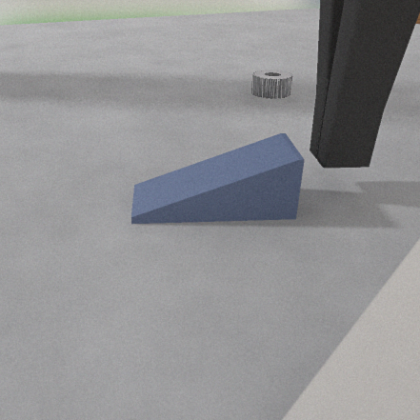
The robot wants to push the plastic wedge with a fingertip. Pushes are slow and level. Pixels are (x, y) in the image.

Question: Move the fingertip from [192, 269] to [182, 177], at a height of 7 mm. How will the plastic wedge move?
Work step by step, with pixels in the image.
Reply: In the image, it goes mostly up.
The center of mass is at [232, 184]. Projected to the push's height, it's at [231, 189].
The push's line passes left of the center of mass.
Pushing up, left of the center of mass, turns it clockwise.
Answer: It slides, and turns clockwise by about 55° (seen from above).
